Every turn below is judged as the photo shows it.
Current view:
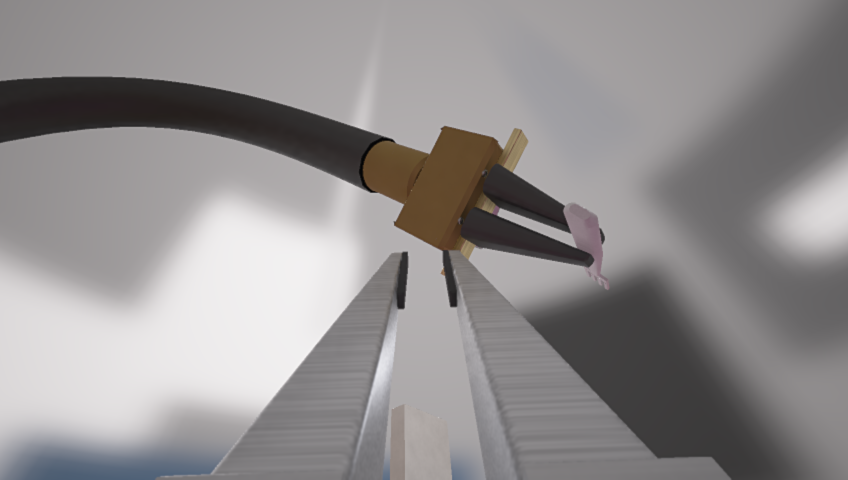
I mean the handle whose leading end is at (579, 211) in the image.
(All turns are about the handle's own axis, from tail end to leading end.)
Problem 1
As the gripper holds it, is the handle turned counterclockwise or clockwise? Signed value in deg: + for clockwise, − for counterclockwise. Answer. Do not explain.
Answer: 12
